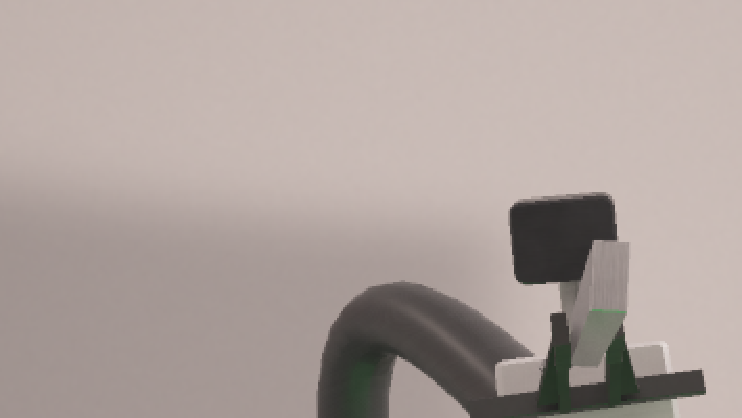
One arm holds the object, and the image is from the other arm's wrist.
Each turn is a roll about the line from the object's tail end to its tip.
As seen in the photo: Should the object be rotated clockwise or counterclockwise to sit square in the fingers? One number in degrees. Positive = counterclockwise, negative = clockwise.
+11
